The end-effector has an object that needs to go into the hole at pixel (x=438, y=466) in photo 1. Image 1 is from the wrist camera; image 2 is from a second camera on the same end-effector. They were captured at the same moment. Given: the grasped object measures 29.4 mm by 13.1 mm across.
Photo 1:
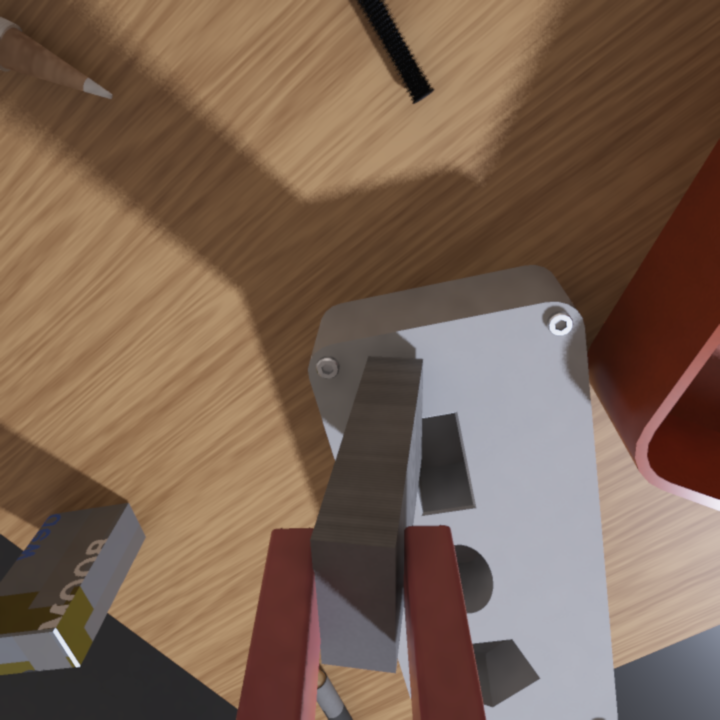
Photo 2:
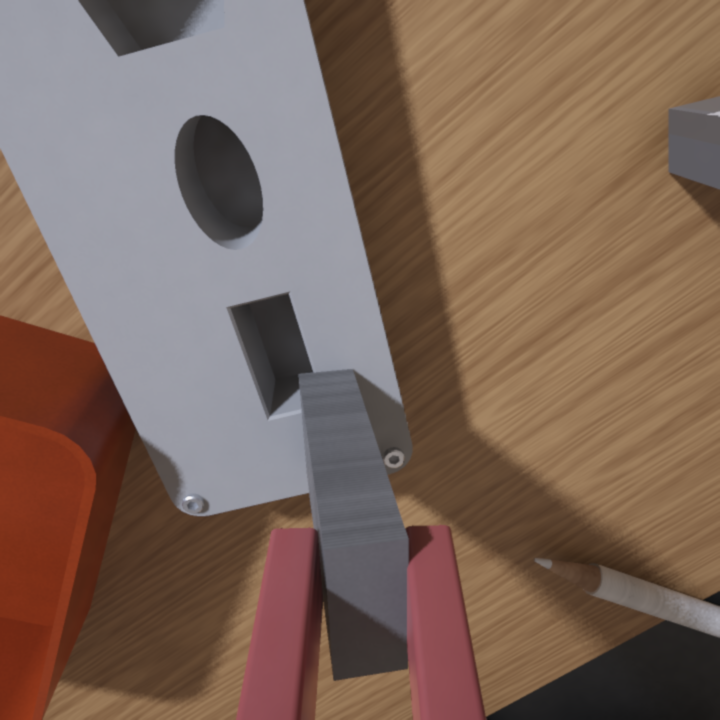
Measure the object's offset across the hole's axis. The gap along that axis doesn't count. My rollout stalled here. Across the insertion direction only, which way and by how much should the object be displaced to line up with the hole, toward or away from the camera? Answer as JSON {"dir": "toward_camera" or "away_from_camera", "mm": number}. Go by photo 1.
{"dir": "away_from_camera", "mm": 19}

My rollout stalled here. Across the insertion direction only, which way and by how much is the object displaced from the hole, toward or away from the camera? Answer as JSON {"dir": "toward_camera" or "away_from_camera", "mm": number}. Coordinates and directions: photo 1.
{"dir": "toward_camera", "mm": 19}

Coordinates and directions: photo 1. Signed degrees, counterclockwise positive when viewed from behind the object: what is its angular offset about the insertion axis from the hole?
-12

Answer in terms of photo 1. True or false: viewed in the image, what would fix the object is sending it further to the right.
True

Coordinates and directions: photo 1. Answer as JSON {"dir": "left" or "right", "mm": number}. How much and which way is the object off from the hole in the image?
{"dir": "left", "mm": 10}

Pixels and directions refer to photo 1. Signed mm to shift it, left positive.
-10 mm

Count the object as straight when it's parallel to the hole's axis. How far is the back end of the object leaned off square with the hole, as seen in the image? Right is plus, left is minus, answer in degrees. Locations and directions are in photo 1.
-6°

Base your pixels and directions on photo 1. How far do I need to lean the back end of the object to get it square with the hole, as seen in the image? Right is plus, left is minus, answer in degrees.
6°
